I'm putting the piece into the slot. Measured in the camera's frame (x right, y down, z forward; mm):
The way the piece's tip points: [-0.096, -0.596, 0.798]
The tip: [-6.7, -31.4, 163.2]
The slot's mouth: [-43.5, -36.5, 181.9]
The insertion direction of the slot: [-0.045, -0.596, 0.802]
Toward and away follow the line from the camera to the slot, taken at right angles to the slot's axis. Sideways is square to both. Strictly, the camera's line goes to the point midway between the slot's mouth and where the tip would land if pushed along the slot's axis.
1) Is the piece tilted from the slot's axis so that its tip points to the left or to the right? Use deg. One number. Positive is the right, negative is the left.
-3
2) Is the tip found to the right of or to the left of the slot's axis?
right
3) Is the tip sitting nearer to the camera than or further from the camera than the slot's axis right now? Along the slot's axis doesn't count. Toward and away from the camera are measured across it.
nearer
